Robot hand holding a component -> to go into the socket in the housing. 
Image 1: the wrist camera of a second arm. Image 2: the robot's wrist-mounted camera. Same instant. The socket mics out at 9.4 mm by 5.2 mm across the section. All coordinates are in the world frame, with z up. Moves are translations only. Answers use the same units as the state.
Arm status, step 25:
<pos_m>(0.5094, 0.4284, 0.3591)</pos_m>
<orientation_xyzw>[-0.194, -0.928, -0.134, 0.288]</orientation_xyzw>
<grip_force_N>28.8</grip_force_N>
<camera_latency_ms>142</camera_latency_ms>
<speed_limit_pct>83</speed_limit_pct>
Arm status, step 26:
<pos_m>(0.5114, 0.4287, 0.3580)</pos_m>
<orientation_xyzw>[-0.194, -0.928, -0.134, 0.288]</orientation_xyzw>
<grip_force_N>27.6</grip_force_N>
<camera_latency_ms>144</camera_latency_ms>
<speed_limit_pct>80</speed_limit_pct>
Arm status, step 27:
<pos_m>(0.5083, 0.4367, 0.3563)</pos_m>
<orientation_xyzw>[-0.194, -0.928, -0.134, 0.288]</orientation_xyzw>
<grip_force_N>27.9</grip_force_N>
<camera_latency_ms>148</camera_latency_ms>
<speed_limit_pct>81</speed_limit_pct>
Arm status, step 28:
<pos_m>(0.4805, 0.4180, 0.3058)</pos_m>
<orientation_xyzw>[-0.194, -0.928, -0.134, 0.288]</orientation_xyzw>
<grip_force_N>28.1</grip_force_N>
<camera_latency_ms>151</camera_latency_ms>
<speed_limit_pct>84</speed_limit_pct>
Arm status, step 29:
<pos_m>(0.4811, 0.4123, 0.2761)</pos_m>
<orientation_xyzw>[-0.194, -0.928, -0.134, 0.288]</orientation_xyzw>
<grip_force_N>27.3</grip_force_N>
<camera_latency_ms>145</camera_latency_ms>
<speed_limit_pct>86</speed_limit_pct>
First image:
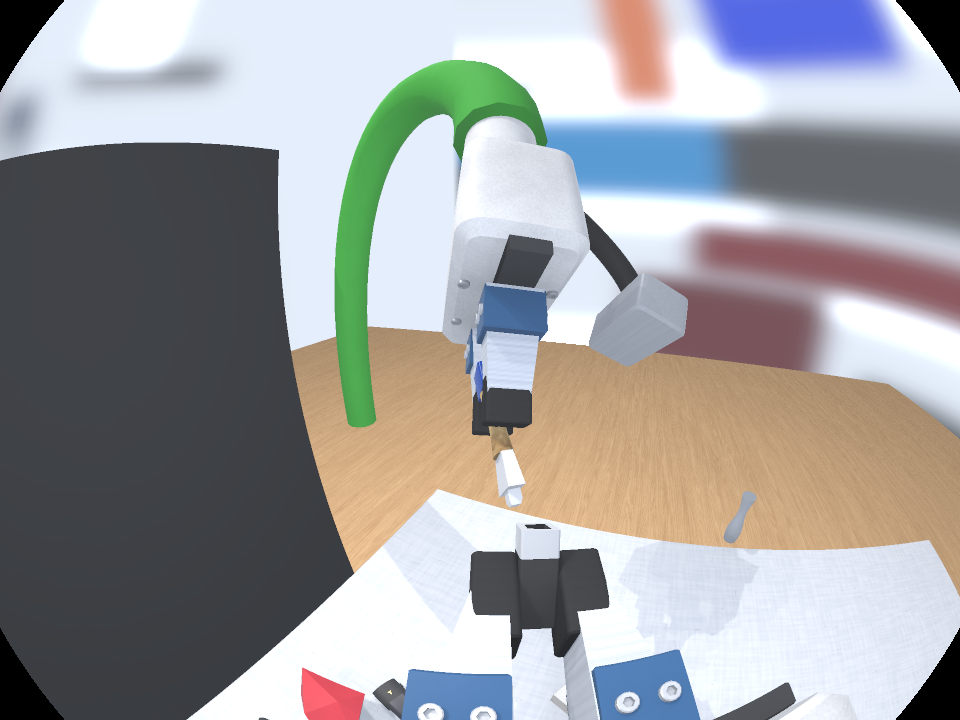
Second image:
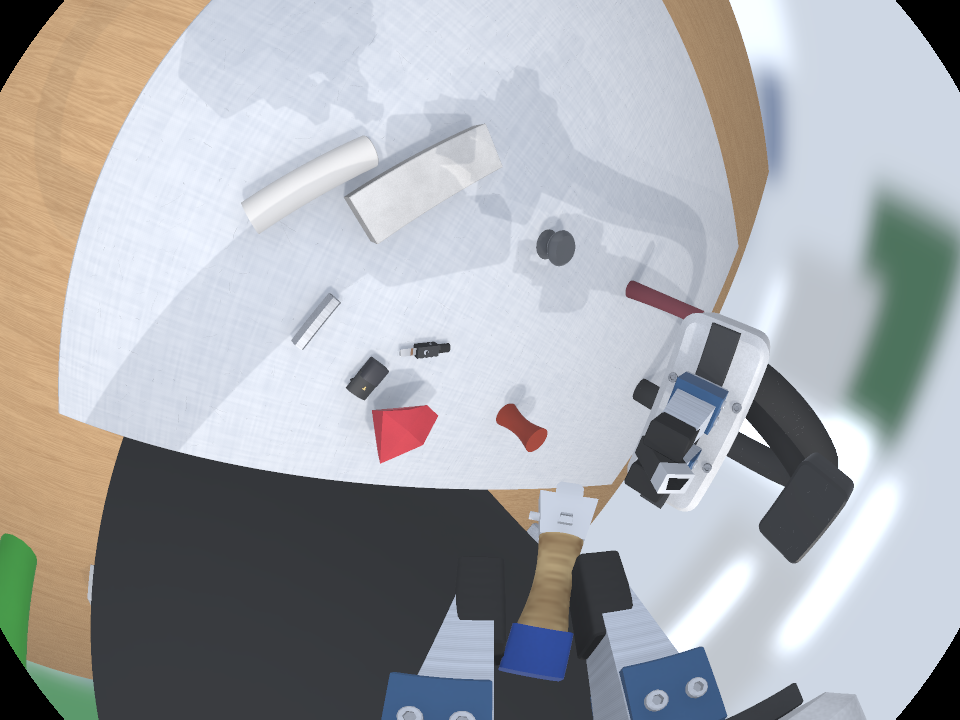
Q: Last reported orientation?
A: [-0.194, -0.928, -0.134, 0.288]
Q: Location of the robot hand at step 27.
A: (0.5083, 0.4367, 0.3563)
